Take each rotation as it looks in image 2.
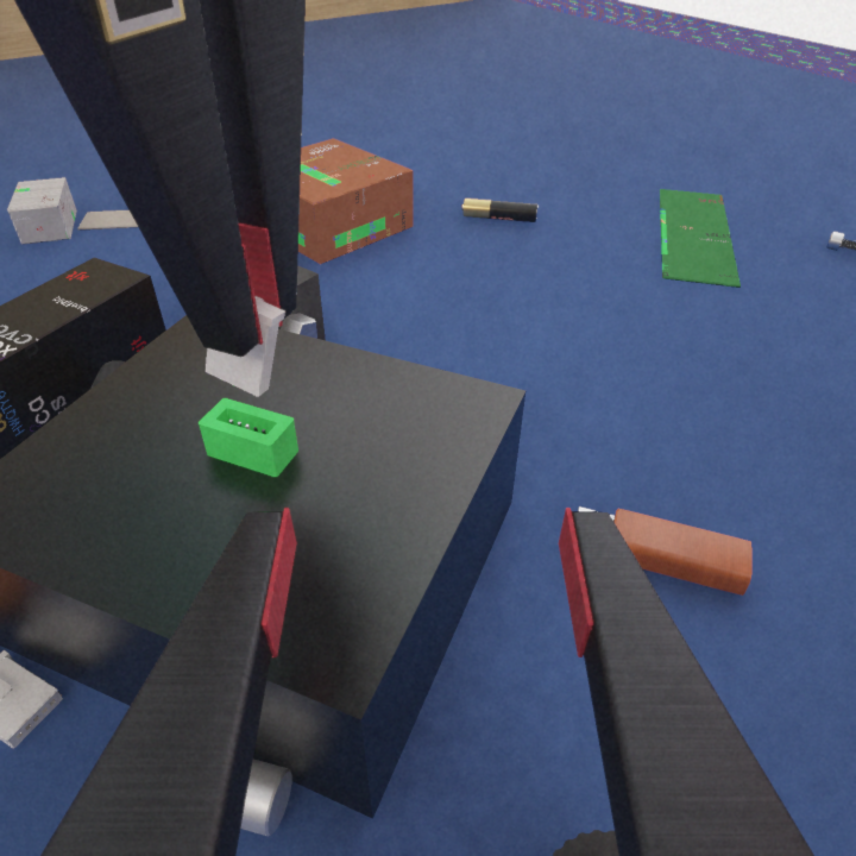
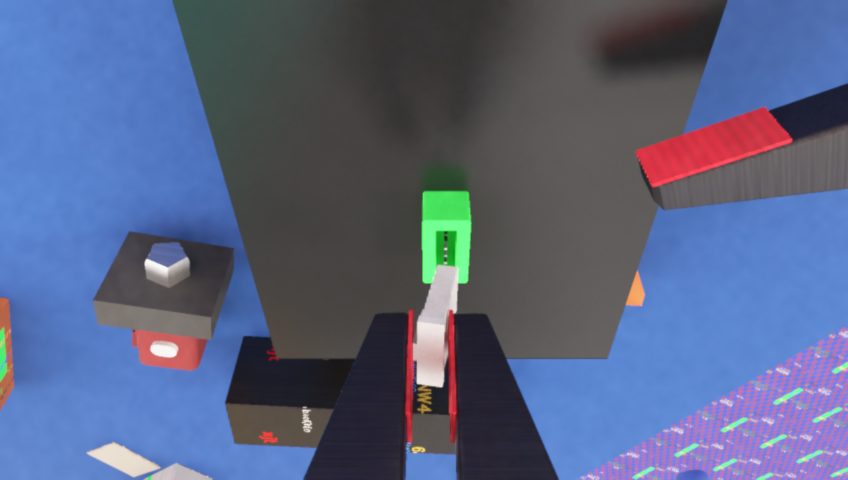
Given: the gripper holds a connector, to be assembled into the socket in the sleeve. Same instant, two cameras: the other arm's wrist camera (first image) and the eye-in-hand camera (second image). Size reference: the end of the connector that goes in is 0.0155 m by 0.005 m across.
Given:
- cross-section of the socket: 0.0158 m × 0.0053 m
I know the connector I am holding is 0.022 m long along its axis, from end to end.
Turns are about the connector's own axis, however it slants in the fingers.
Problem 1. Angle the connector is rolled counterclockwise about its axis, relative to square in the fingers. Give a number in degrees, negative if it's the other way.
-1.1
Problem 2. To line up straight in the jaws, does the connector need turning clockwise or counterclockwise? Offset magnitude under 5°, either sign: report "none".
none
